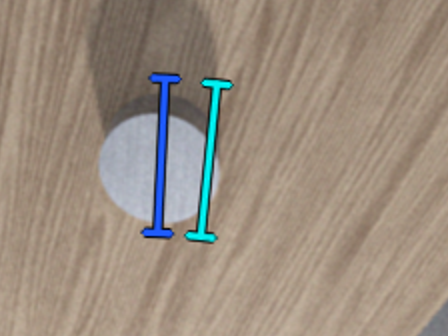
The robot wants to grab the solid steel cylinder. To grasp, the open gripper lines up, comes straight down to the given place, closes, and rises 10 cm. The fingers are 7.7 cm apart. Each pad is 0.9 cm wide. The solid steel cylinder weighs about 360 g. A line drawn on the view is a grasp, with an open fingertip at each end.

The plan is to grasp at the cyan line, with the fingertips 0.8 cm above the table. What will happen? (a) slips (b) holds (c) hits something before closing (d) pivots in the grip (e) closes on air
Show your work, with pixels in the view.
Open fingertips: (200, 236) and (216, 83)
Way in: clear.
The fingers overlap it by 1.4 cm from their tips.
They meet a corner or a slope.
That's too steep for friction to hold.
Answer: a
